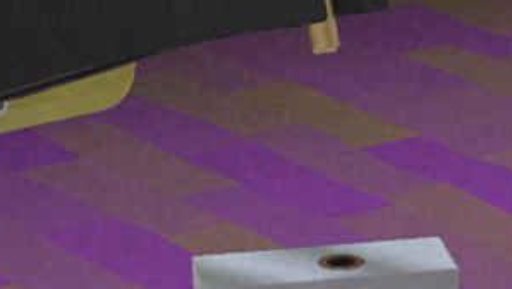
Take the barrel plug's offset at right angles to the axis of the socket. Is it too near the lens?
No
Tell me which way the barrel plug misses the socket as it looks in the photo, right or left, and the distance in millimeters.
Left, 1 millimeter
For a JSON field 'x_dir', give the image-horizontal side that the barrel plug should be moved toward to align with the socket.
right
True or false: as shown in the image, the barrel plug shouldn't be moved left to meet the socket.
True
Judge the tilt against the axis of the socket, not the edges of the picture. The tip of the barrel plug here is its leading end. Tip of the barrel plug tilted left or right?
Right
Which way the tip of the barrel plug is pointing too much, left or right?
It points too much to the right.
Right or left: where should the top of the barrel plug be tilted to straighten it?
right
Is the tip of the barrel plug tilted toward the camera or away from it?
toward
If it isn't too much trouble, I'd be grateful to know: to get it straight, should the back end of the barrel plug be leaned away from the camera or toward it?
Toward
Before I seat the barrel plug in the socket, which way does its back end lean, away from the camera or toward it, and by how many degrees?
Away from the camera, by 13 degrees.
